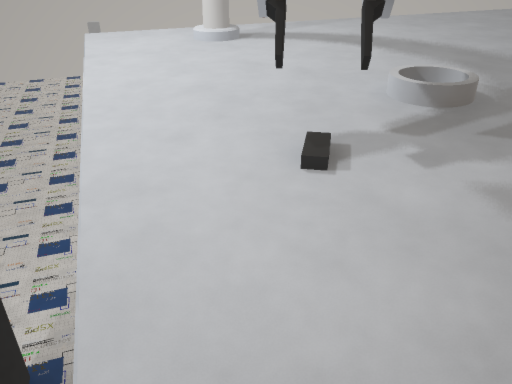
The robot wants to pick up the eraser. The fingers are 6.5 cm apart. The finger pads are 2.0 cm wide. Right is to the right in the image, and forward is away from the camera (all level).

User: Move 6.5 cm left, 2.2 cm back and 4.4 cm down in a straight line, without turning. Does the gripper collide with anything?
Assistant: No
